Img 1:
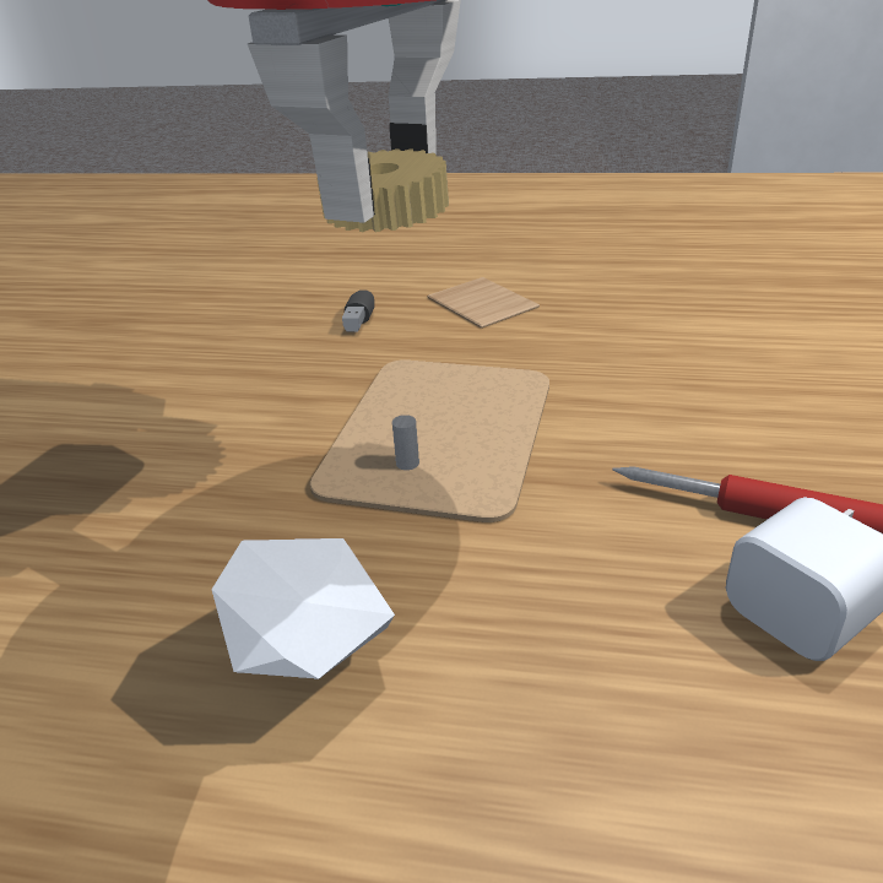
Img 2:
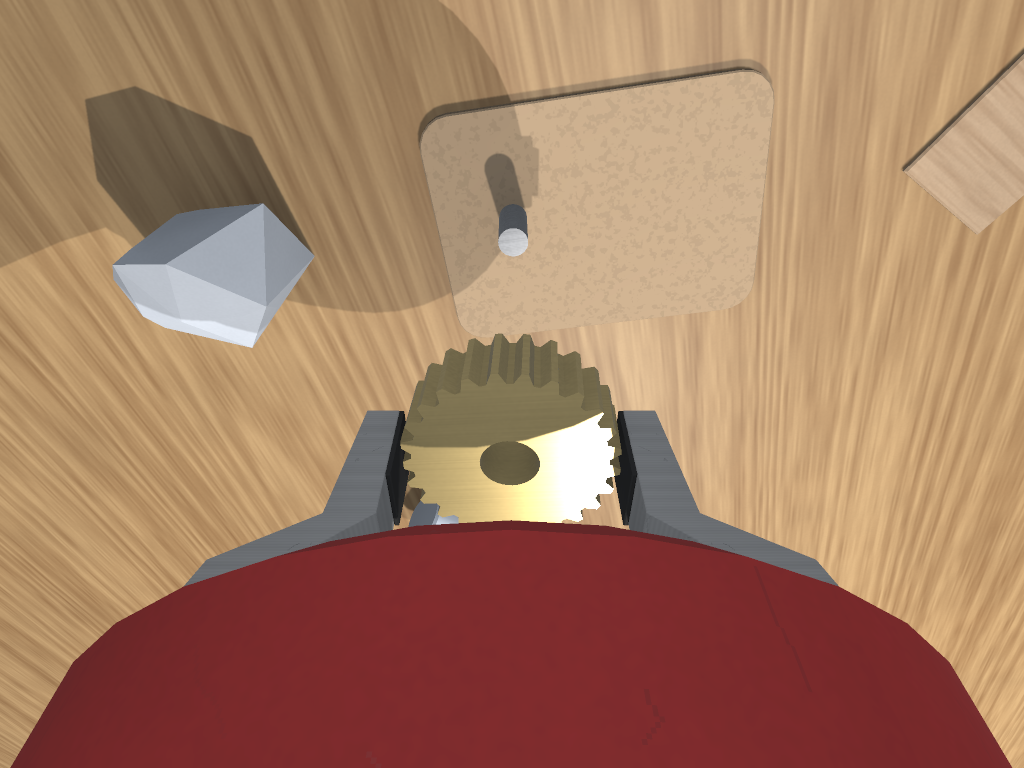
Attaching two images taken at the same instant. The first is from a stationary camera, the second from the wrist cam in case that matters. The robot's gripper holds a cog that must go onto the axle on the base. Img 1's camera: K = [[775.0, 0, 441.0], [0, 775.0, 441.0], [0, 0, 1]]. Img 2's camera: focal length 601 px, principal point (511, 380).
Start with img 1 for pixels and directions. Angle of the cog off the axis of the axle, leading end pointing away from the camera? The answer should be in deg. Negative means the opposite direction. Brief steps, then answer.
If it were straight, the cog would be seen about 72° from end-on
It's seen about 71° from end-on
Its back end leans 72 - 71 = 1° nearer to the camera, so its leading end points further from the camera
Answer: +1
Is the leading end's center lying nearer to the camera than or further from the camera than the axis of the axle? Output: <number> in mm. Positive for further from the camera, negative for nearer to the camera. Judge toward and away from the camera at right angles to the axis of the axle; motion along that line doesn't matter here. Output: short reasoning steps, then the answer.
Img 1: leading end at (386, 207), axle at (403, 421)
Img 2: leading end at (512, 419), axle at (513, 242)
Let g be the gap along the axis, d the offset away from img 1's camera, and s the offset to the right in img 1
s ≈ 0.5 mm
In img 1 it looks 60.9 mm out along the axis: 0.84 g + 0.54 d = 60.9
In img 2 it looks -0.3 mm across the axis (right is positive): 0.89 d + 0.46 s = -0.3
Solving: g = 72.9 mm, d = -0.6 mm
Answer: -0.6
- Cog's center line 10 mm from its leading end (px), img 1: (381, 172)
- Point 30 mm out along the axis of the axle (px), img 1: (396, 342)
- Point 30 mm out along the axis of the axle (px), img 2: (513, 296)
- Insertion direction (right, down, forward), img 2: [0.00, -0.60, 0.80]
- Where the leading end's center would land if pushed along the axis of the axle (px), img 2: (512, 245)
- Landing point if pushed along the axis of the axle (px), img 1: (405, 422)
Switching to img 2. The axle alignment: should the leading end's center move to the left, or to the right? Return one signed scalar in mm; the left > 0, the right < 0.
-0.3
